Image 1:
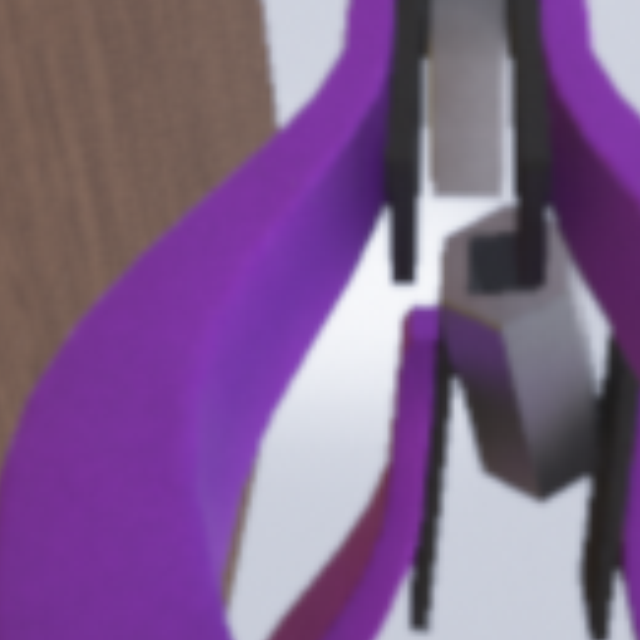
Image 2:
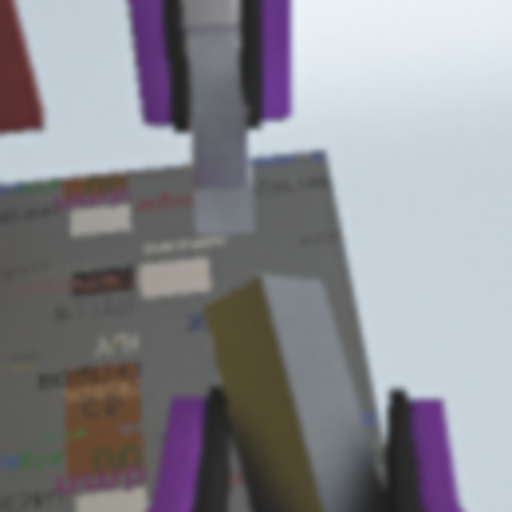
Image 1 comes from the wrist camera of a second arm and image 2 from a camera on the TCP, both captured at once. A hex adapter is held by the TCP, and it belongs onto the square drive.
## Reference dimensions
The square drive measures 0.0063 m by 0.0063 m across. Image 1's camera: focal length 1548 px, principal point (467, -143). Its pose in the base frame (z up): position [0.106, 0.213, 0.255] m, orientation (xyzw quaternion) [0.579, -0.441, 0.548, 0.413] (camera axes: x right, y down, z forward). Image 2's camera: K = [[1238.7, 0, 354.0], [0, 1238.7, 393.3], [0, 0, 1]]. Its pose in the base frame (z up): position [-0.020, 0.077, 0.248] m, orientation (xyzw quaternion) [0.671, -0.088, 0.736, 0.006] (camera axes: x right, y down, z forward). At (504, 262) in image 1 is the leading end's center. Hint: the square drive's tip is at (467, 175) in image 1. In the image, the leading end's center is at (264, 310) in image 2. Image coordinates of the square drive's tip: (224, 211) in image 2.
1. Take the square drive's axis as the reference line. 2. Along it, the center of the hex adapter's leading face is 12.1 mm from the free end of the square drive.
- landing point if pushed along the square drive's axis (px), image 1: (505, 154)
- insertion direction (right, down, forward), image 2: [-0.12, -0.76, 0.64]
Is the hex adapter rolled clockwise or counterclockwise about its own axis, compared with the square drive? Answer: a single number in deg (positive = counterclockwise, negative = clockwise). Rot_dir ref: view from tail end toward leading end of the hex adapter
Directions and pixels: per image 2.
3
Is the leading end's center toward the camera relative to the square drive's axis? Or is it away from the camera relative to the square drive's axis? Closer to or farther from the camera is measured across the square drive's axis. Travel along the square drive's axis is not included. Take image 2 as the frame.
away
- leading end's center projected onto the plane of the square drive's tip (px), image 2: (256, 230)
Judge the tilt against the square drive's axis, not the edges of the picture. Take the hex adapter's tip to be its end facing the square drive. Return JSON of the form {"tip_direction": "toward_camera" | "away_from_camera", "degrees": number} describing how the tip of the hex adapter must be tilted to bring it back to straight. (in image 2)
{"tip_direction": "away_from_camera", "degrees": 12}
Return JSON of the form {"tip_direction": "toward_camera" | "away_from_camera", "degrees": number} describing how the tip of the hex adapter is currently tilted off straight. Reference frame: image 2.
{"tip_direction": "toward_camera", "degrees": 12}
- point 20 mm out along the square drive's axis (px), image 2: (234, 348)
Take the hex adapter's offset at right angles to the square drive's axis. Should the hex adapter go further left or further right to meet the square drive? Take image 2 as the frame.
left
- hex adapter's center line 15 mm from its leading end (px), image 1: (524, 358)
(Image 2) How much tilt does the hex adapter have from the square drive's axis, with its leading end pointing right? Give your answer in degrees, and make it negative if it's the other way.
-8
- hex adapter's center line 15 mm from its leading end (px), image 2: (297, 436)
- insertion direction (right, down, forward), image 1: [0.00, -0.89, -0.45]
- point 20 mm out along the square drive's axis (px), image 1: (467, 351)
